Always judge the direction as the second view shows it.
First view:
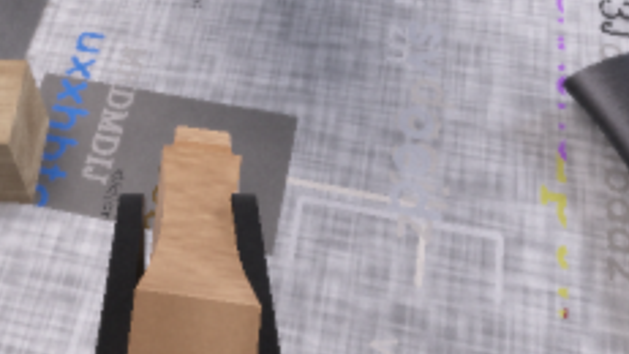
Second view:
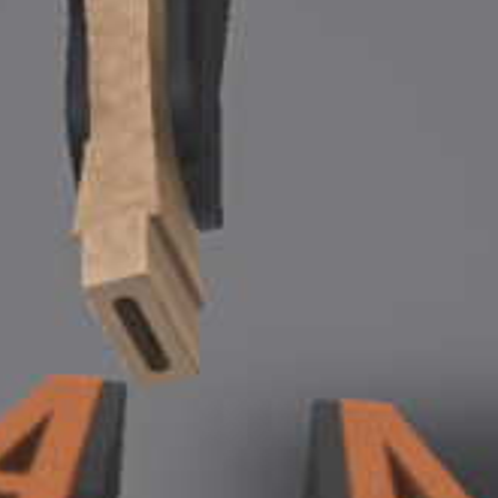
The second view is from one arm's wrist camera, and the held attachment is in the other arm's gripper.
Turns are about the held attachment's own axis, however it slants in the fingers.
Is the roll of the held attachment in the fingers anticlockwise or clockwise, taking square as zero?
Anticlockwise
